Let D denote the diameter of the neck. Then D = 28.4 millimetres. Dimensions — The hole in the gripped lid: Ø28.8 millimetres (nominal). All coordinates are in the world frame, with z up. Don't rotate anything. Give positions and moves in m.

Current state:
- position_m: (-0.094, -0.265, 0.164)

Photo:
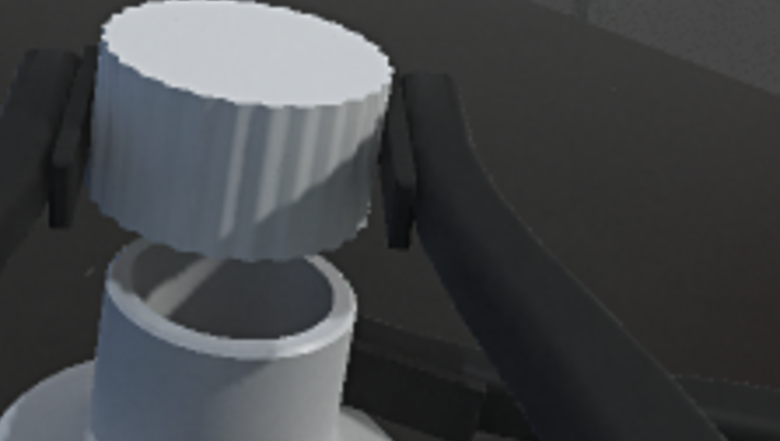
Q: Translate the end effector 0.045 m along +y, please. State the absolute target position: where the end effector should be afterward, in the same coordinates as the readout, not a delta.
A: (-0.094, -0.220, 0.164)

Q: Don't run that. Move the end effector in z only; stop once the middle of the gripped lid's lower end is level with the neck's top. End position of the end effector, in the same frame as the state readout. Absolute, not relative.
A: (-0.094, -0.265, 0.156)
